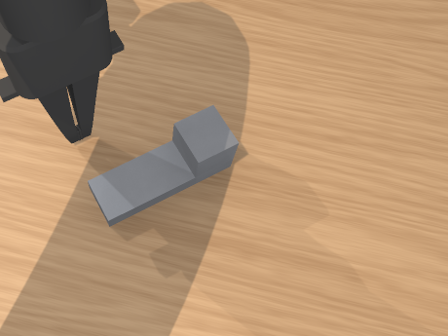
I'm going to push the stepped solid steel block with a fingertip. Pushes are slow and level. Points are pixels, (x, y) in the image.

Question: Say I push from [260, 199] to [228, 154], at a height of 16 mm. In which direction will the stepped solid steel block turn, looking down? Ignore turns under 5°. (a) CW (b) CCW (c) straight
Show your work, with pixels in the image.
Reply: In the image, it goes mostly up.
The center of mass is at [176, 162].
The push's line passes right of the center of mass.
Pushing up, right of the center of mass, turns it counterclockwise.
Answer: b
